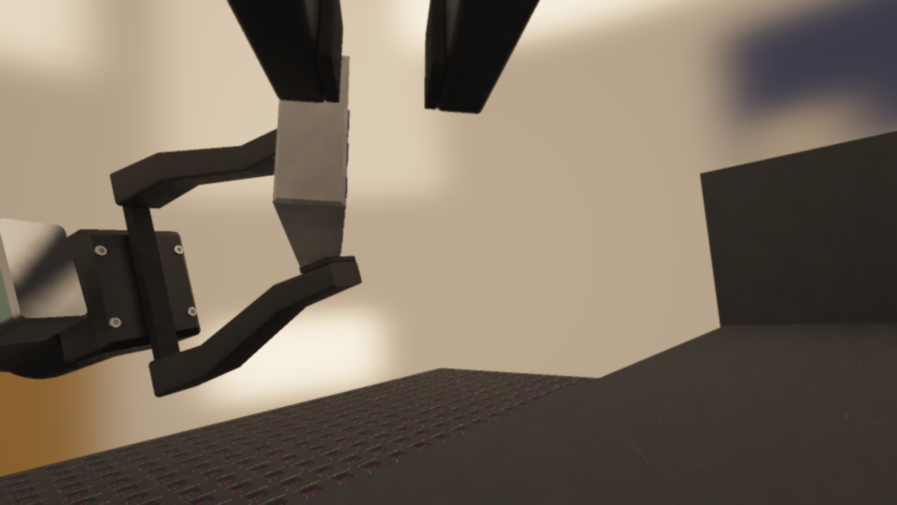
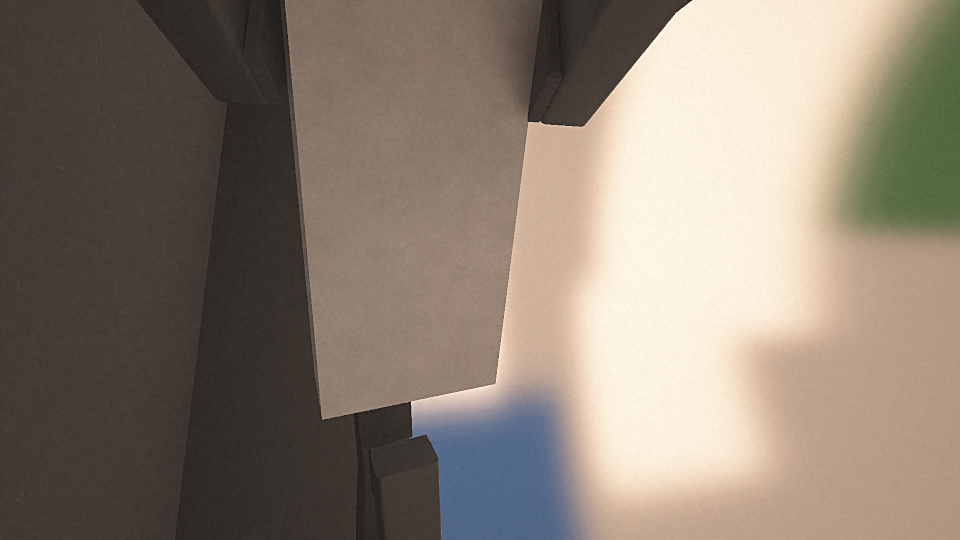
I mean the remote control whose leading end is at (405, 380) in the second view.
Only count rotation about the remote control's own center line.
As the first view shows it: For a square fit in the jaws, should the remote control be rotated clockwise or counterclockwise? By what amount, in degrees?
counterclockwise, 16 degrees
